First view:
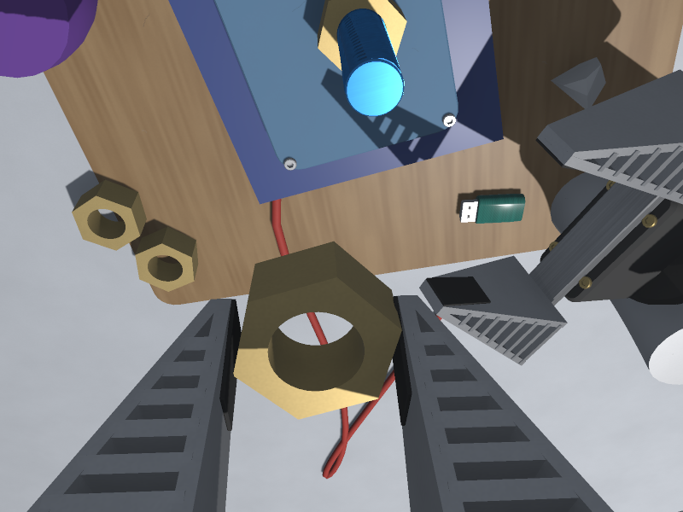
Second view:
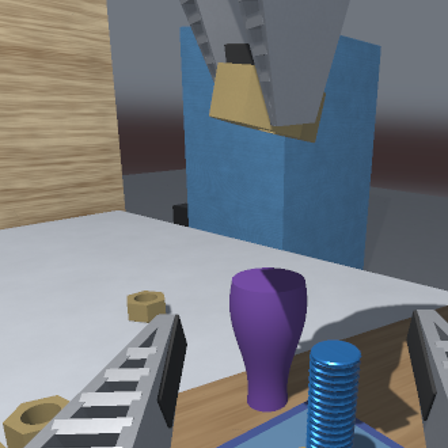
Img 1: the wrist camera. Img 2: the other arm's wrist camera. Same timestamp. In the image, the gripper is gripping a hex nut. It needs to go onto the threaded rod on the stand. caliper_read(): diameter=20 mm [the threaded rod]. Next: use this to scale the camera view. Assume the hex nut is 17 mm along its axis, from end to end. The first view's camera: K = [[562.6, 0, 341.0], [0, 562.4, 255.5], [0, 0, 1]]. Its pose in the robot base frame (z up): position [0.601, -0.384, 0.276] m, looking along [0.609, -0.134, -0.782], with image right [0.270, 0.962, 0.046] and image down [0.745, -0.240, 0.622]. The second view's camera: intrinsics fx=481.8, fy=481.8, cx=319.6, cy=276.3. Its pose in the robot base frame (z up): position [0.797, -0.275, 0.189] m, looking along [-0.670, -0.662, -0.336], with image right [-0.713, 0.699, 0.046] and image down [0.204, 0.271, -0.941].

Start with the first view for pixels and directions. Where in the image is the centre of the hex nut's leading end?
[315, 309]
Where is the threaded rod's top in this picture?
[374, 89]
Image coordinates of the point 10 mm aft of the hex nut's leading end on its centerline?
[316, 334]
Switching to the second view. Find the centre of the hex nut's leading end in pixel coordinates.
[263, 130]
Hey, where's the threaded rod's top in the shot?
[335, 351]
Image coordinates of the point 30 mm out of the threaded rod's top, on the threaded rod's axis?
[340, 277]
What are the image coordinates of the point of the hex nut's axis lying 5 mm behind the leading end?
[266, 115]
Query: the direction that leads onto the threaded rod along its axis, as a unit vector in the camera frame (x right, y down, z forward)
[-0.05, 0.94, 0.34]
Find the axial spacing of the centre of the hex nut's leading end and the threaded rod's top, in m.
0.0789
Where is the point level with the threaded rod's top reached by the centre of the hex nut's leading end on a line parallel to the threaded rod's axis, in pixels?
[262, 338]
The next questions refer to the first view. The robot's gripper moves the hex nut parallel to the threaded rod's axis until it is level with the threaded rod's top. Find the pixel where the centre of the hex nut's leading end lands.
[313, 150]
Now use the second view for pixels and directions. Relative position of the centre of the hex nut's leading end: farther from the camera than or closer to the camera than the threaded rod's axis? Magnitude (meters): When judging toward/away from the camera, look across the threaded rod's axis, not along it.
0.0084 m farther
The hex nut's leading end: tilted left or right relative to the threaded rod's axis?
left
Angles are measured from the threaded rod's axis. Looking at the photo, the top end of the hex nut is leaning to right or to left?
right
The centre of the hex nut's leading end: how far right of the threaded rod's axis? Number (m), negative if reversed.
-0.0286
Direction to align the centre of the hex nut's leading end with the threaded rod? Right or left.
right
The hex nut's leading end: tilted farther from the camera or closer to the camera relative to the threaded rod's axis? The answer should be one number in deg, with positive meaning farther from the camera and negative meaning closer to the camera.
-5
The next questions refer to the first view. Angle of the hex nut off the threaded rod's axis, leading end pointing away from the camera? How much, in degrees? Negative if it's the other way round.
12
